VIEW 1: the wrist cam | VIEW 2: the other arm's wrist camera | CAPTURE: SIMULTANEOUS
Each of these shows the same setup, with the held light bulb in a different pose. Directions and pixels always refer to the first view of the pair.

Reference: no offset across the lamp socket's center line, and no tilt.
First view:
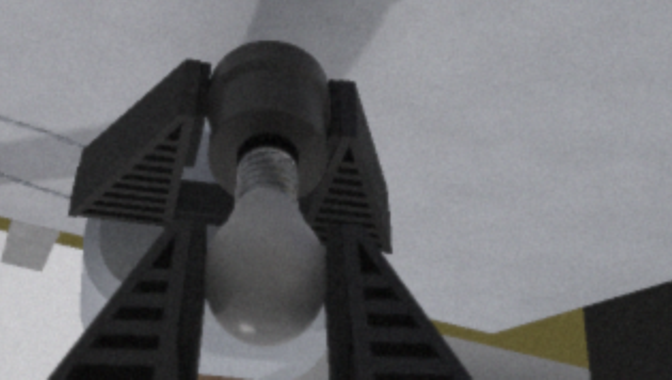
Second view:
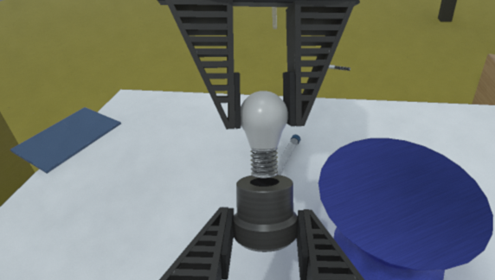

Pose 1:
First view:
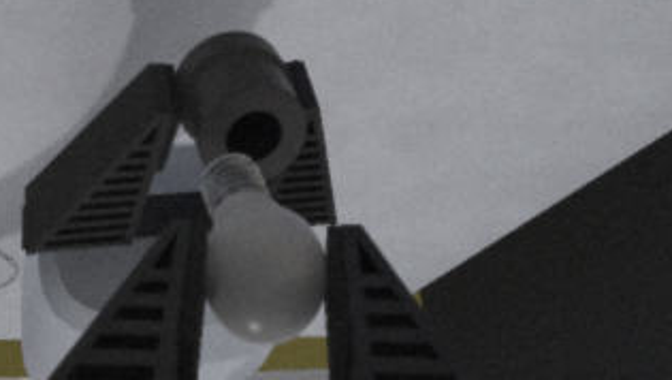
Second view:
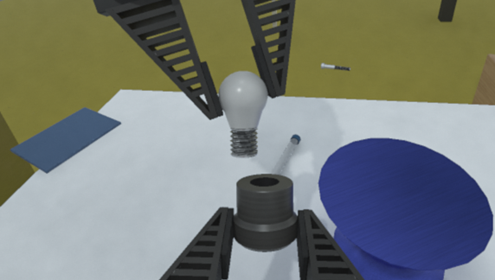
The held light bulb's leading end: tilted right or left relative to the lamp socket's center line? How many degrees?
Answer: 0°
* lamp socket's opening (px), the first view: (254, 136)
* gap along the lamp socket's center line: 12 mm

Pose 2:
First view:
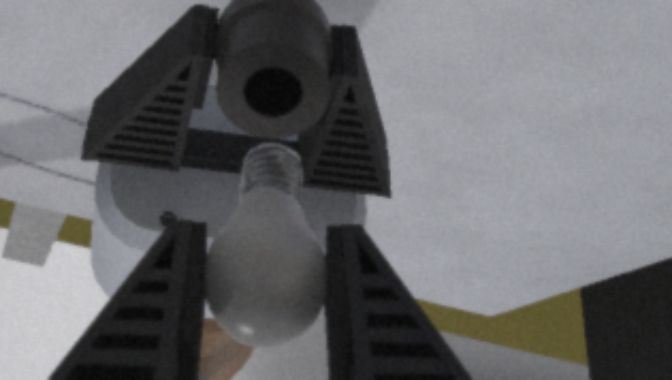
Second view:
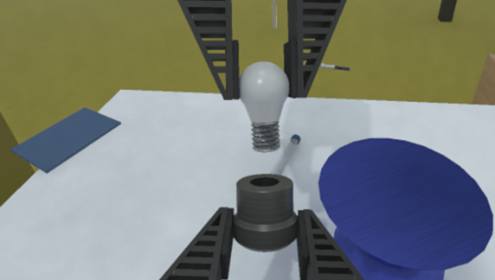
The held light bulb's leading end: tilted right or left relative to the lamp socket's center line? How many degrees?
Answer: right, 2°
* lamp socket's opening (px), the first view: (273, 92)
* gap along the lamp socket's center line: 16 mm
